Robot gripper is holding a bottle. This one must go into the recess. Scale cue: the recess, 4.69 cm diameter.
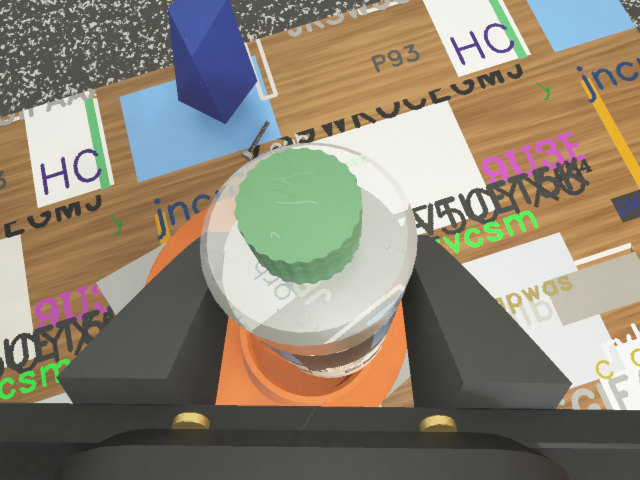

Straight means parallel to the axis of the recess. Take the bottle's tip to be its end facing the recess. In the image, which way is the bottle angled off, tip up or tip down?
Tip up
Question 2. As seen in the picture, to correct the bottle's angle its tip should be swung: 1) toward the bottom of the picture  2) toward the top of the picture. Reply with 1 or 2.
1
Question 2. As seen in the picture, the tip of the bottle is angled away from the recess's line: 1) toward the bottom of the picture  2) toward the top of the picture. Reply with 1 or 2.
2
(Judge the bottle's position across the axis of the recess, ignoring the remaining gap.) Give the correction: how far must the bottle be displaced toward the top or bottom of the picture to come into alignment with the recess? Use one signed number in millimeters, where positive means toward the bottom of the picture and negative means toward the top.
+1.6 mm
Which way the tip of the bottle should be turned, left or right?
It should be turned to the left.
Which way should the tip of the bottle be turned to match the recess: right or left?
Left
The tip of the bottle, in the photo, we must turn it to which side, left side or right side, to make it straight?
left
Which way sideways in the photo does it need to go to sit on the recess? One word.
left
